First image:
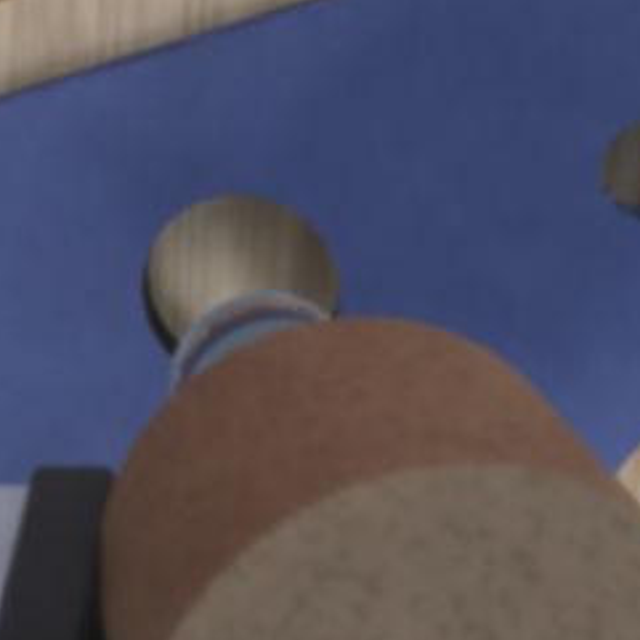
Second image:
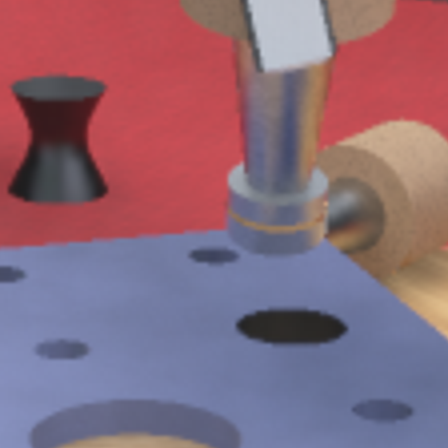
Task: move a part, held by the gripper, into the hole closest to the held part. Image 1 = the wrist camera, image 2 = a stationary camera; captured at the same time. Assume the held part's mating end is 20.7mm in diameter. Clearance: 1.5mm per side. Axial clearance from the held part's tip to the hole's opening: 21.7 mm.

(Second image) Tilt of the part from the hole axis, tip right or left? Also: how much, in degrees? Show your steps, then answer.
Tip at (275, 233)
30 mm back along its center line: (282, 102)
If it were straight, that would be at (278, 92)
The difference has a component of 3.4 px right
At about 4.89 px/mm, that's 3.4 / 4.89 = 0.7 mm
Its rear end leans asin(0.7 / 30) = 1° that way, so its tip points left
So: 1 deg left
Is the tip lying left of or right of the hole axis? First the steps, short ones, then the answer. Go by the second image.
Tip at (275, 233), hole at (291, 326)
Gap along the axis ≈ 21.7 mm
Pushed straight in, it lands at (273, 332)
Its miss has a component of 18.2 px left
Scale that way ≈ 4.75 px/mm
Offset = 18.2 / 4.75 = 3.8 mm
So: left
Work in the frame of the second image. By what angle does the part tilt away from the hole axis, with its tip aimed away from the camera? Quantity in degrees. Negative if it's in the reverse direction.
11
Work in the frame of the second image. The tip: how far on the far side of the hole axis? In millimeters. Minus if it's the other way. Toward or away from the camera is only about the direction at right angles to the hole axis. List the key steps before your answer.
The second image: tip at (275, 233), hole at (291, 326)
The first image: tip at (262, 381), hole at (241, 292)
Let g be the gap along the axis, d the offset away from the second image's camera, and s the offset to the right in the second image
s ≈ -3.8 mm
In the second image it looks 19.1 mm out along the axis: 0.94 g + 0.33 d = 19.1
In the first image it looks 4.6 mm across the axis (right is positive): -0.98 d - 0.19 s = 4.6
Solving: g = 21.7 mm, d = -4.0 mm
So: -4.0
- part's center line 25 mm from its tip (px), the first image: (299, 455)
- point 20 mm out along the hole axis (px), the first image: (229, 340)
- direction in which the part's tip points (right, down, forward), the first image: [-0.20, -0.35, 0.92]
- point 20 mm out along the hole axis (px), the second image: (293, 235)
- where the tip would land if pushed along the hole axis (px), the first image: (272, 325)
